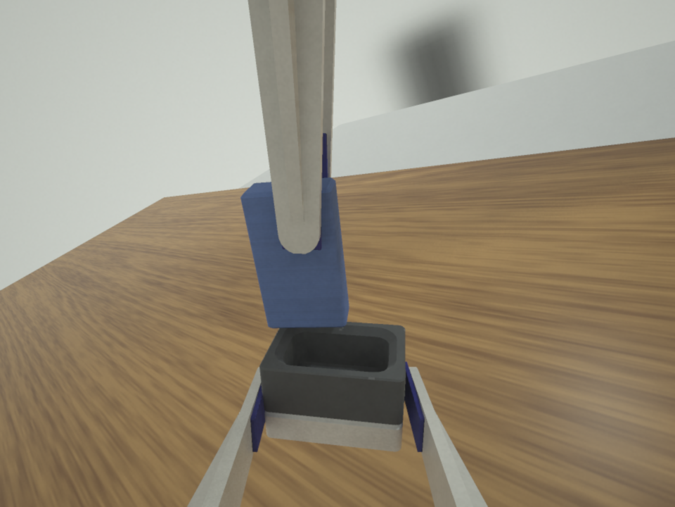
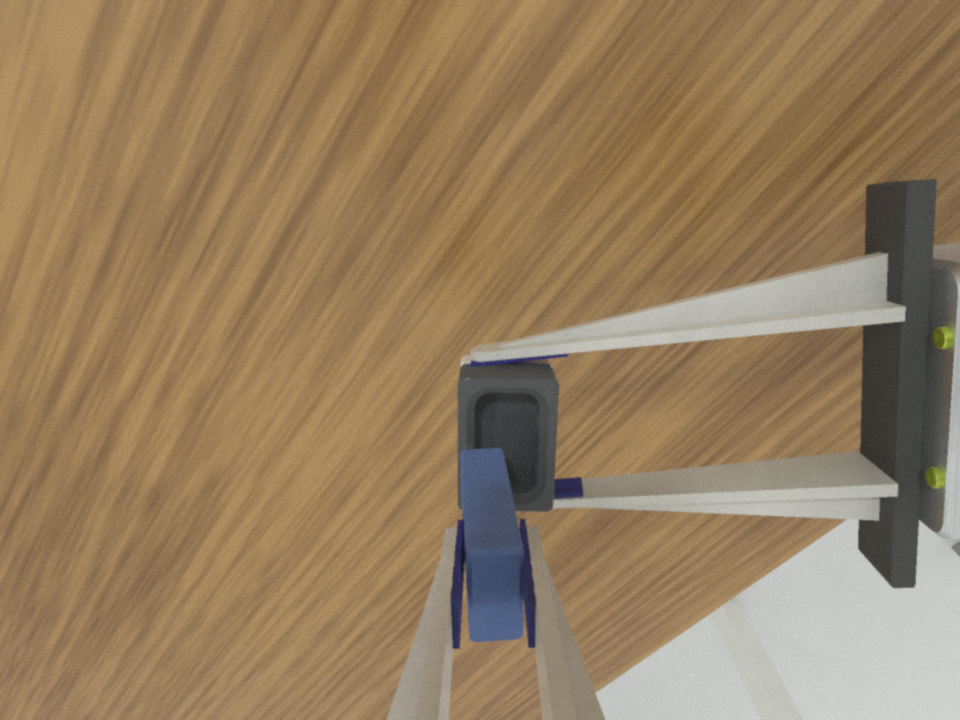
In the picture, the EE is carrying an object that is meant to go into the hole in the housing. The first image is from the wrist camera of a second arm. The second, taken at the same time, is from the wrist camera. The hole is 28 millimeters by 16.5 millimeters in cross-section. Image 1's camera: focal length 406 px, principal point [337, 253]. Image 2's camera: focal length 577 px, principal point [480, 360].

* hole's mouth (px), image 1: [337, 344]
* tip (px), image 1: [309, 318]
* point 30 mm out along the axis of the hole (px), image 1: [335, 240]
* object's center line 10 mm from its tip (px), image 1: [304, 288]
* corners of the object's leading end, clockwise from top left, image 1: [279, 310], [346, 309], [343, 327], [271, 328]
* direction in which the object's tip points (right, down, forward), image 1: [0.10, 0.90, 0.43]
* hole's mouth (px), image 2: [506, 447]
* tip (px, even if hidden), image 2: [482, 486]
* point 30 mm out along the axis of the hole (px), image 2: [512, 508]
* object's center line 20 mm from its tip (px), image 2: [488, 535]
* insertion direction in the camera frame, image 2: [0.01, -0.27, 0.96]
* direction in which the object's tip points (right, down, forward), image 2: [-0.06, -0.34, 0.94]
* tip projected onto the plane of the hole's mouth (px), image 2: [482, 478]
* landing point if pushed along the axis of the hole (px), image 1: [310, 330]
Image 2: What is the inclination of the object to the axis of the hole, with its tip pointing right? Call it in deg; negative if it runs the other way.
-4
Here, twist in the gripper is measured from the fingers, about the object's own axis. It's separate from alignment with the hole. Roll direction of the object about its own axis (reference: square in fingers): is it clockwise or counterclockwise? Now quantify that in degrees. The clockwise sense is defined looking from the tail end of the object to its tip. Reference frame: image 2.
0°
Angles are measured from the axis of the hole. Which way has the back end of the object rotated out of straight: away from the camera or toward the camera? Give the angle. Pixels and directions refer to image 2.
Away from the camera, 5°
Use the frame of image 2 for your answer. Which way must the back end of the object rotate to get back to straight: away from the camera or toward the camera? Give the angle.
Toward the camera, 5°
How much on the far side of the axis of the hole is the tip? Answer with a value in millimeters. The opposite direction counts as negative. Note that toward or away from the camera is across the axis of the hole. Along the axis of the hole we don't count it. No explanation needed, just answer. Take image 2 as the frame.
8.5
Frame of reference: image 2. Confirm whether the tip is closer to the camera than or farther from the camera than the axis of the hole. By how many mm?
8.5 mm farther
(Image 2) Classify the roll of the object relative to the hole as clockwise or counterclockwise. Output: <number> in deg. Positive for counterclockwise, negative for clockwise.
2
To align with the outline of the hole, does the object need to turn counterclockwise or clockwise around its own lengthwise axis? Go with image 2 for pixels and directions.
clockwise
